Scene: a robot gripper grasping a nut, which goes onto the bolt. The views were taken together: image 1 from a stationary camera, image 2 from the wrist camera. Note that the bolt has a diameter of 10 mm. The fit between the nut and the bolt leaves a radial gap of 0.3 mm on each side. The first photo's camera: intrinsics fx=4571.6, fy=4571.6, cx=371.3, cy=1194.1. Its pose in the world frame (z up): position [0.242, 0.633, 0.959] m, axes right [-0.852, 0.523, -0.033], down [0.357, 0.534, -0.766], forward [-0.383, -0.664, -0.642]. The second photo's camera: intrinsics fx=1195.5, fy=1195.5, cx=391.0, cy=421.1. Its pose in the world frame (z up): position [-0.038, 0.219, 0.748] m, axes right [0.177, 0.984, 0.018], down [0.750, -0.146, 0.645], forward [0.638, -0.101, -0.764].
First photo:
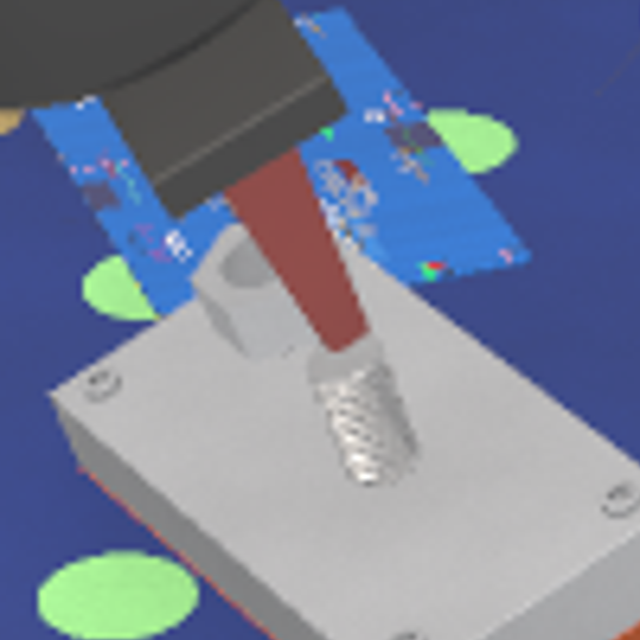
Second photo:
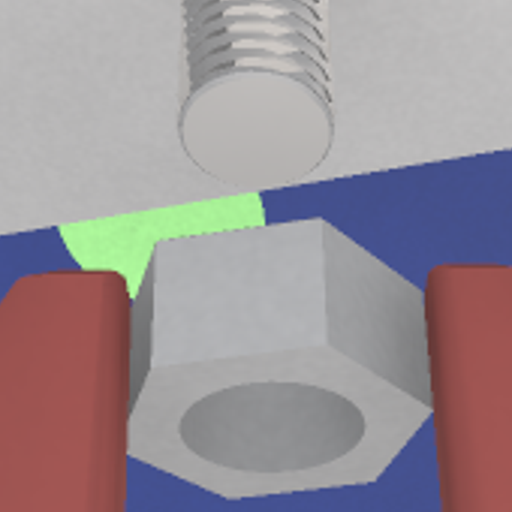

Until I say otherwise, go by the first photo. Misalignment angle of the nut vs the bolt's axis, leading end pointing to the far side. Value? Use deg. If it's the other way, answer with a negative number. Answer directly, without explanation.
0

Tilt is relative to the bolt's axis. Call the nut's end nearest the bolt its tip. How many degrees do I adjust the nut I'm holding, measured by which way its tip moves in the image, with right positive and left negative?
-3°

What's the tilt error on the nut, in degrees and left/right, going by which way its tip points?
3° right

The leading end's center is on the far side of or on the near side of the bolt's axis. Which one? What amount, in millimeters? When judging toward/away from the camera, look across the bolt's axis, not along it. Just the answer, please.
near side, 1.1 mm

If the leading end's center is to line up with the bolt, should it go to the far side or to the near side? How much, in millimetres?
far side, 1.1 mm

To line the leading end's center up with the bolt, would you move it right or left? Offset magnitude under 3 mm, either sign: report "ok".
right

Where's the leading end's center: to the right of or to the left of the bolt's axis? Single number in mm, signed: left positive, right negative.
+4.3
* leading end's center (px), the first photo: (287, 310)
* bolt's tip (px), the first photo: (343, 355)
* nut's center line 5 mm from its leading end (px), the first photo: (273, 279)
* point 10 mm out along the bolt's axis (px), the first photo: (319, 292)
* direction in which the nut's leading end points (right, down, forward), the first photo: [0.34, 0.60, 0.73]
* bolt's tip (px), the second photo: (256, 135)
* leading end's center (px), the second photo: (270, 307)
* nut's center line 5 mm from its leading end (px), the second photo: (272, 377)
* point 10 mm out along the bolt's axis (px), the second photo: (258, 258)
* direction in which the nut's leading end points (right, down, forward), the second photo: [-0.06, -0.87, 0.49]
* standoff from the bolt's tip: 10.1 mm
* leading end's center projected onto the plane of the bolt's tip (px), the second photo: (268, 186)
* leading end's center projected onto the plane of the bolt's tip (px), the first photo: (312, 373)

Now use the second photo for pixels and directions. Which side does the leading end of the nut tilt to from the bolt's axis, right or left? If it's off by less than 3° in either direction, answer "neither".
neither

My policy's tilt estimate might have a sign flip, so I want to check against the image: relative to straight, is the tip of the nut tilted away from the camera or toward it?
The tip is tilted toward the camera.
